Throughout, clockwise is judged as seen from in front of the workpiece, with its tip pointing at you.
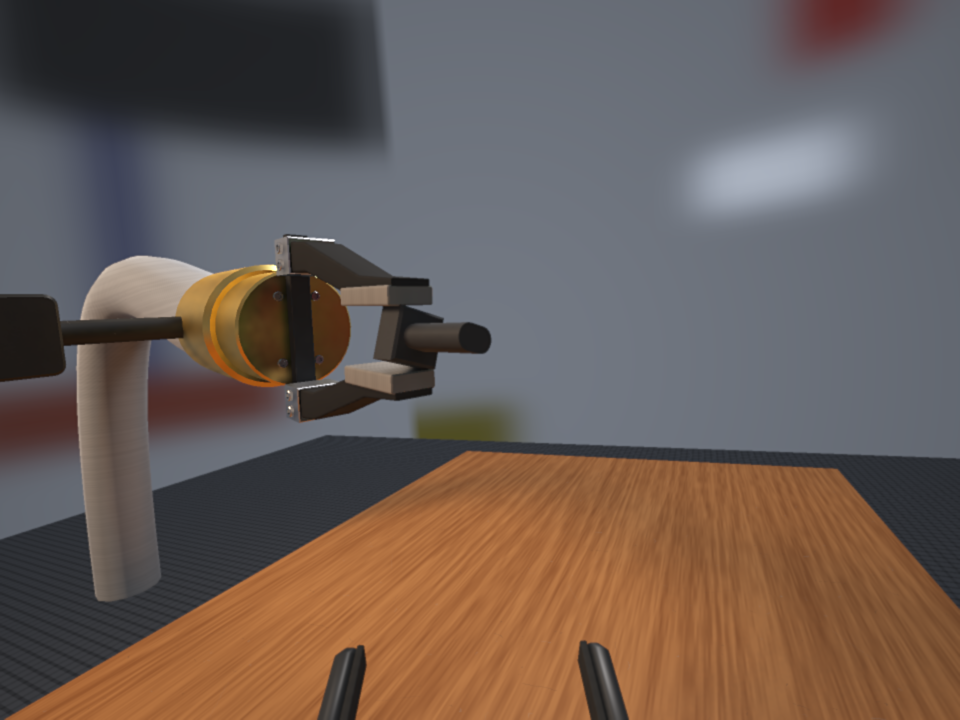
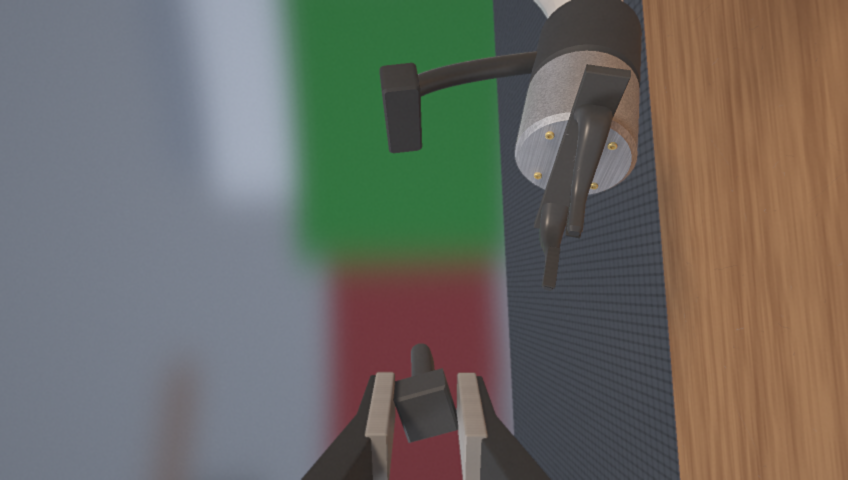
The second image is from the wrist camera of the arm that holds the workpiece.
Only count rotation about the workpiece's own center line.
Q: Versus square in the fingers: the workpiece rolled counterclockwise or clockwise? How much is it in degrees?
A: 16° clockwise

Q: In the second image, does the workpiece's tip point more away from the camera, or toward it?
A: away
